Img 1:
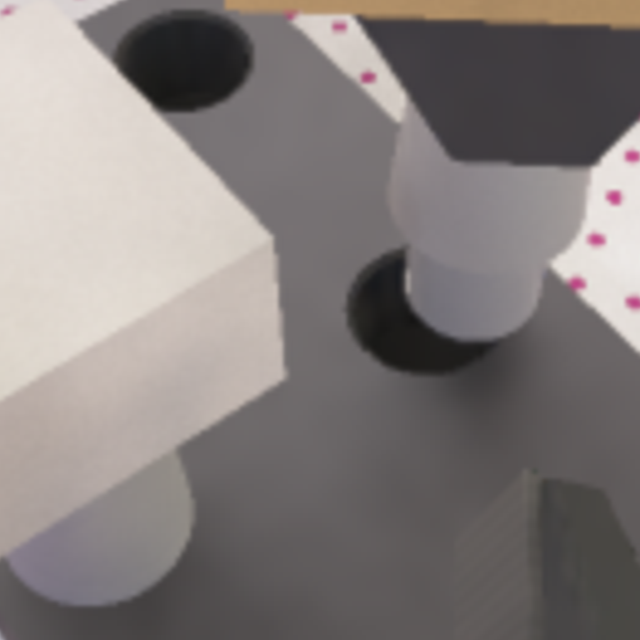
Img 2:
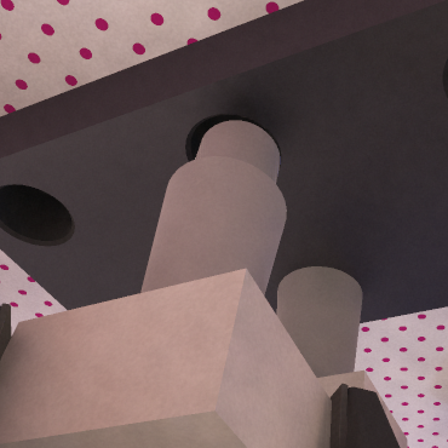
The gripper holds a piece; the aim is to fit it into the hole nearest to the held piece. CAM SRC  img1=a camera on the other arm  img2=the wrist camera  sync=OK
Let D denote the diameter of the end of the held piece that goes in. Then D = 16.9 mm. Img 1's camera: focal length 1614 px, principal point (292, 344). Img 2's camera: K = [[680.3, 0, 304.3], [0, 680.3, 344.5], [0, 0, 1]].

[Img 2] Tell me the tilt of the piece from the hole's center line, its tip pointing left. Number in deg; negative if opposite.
-2.7
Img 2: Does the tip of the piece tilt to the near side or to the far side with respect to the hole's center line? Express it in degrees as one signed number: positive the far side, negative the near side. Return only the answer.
+3.5
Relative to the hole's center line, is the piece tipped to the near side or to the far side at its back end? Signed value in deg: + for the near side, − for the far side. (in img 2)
+3.5
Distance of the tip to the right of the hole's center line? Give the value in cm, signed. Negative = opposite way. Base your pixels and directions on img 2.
+0.15
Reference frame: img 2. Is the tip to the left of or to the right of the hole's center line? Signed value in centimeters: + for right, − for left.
+0.15
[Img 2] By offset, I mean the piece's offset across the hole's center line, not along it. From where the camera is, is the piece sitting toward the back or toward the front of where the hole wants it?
front
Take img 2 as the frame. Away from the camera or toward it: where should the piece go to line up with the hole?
Away from it
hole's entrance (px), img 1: (426, 308)
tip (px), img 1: (471, 290)
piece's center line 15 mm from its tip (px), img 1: (484, 211)
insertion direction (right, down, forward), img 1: [0.04, 0.57, 0.82]
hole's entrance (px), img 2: (233, 154)
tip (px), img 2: (240, 154)
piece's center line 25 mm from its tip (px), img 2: (219, 235)
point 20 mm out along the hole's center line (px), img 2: (220, 219)
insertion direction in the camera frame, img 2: [0.07, -0.82, 0.57]
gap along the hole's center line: 0.58 cm
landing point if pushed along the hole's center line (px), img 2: (244, 136)
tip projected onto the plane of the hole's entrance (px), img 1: (469, 317)
